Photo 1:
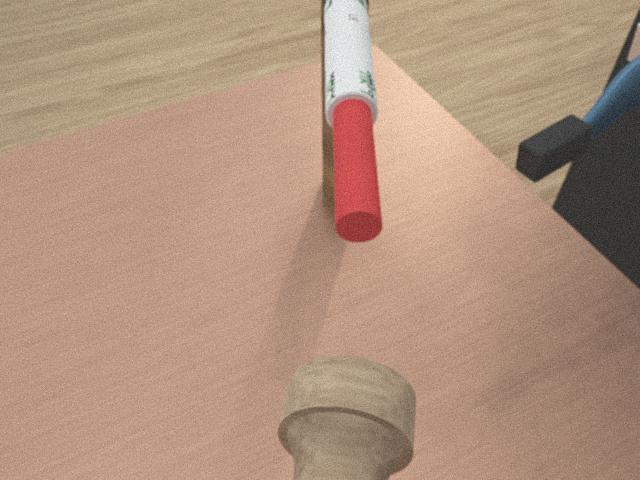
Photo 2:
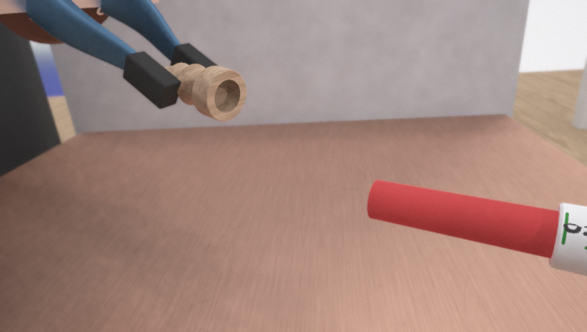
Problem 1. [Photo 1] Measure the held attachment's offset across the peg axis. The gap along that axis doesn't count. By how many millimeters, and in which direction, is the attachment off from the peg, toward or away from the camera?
29.8 mm toward the camera

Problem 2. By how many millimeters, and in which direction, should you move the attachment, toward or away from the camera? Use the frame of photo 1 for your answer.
29.8 mm away from the camera

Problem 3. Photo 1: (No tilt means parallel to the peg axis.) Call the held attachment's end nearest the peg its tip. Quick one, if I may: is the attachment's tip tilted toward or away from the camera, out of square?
Away

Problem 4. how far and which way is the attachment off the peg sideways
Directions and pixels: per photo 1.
3.1 mm left

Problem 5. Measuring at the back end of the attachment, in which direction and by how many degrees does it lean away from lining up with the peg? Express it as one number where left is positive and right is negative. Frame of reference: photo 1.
+9.3°

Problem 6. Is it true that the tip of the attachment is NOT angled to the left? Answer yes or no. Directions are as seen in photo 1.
yes

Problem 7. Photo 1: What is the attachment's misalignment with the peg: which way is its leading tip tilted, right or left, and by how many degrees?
Right, 9.3 degrees
